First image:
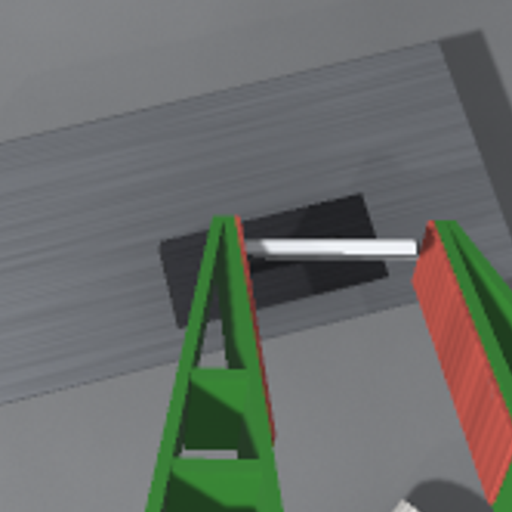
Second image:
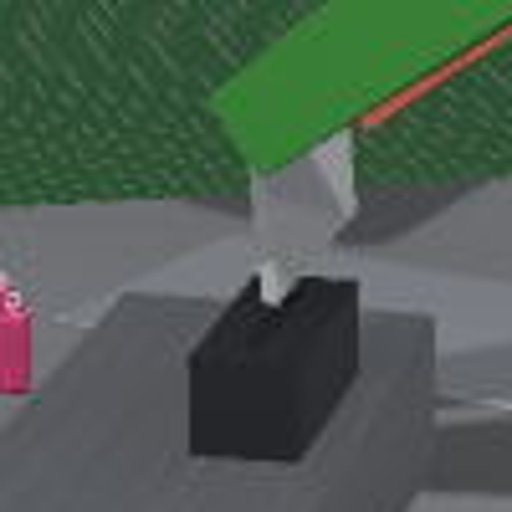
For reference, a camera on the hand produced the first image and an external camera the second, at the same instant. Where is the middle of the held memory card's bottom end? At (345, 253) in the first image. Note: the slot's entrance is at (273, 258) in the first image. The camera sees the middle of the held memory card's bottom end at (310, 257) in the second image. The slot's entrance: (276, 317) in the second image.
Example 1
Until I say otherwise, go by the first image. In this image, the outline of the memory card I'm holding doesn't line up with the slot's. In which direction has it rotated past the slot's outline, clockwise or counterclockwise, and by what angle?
Clockwise, 14°.
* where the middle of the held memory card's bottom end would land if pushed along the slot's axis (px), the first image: (338, 256)
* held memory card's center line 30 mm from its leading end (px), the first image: (326, 247)
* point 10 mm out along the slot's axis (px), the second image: (275, 247)
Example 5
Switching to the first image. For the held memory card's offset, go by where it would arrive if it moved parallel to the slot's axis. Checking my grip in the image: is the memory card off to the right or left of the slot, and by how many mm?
Right, 11.1 mm
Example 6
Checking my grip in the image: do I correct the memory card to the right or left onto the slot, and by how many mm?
Left, 11.1 mm
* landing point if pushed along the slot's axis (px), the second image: (310, 293)
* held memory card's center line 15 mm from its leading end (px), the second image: (301, 166)
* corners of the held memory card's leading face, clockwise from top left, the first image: (272, 246), (420, 246), (421, 260), (273, 259)
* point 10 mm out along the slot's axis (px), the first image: (282, 253)
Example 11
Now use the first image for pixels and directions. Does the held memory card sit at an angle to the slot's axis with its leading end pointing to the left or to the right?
right
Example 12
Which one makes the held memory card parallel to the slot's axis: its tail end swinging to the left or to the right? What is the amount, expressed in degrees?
right, 17°
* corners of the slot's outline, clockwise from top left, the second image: (287, 288), (307, 290), (264, 347), (244, 346)
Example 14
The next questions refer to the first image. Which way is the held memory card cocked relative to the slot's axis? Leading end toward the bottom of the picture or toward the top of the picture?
up
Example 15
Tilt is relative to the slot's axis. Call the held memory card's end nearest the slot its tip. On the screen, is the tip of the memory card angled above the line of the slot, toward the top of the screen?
Yes
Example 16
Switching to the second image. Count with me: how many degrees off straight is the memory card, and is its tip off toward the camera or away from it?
17 degrees, away from the camera.
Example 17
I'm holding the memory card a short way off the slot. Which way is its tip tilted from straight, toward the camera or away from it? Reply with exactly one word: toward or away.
away
